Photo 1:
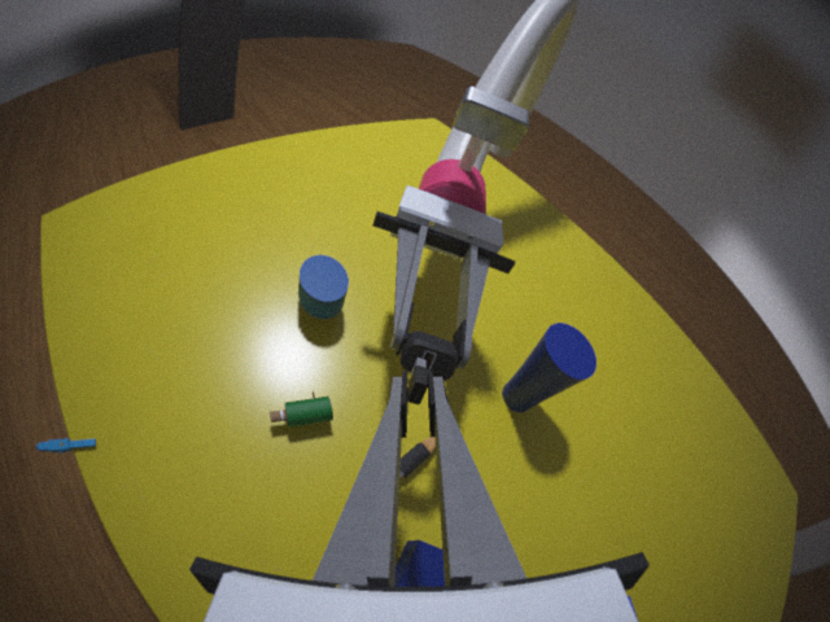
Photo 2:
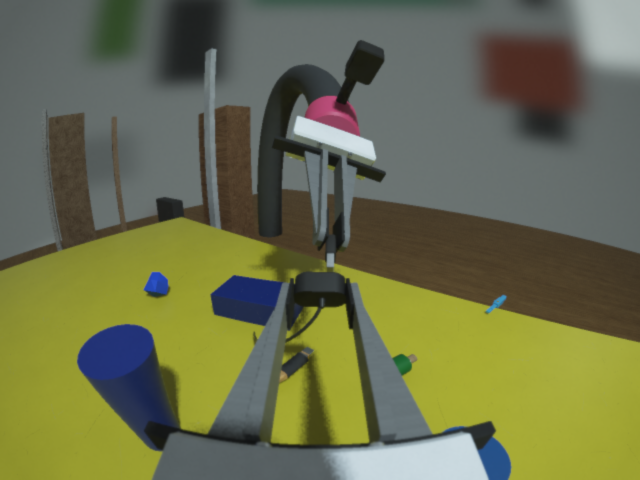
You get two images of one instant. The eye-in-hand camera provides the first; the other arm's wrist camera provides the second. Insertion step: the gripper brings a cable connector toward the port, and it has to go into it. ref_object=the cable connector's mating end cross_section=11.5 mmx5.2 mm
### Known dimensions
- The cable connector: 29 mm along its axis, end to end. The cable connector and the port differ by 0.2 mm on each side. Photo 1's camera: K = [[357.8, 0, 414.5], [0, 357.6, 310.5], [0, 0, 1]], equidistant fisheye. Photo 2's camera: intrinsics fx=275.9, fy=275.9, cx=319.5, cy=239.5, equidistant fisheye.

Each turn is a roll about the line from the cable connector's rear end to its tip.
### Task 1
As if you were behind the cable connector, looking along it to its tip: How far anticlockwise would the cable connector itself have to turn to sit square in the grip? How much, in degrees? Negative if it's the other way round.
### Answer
20
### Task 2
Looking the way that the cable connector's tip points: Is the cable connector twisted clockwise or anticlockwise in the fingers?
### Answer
clockwise
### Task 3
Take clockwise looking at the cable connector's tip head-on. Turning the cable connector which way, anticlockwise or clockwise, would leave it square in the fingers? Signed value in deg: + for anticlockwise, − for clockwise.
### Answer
-20
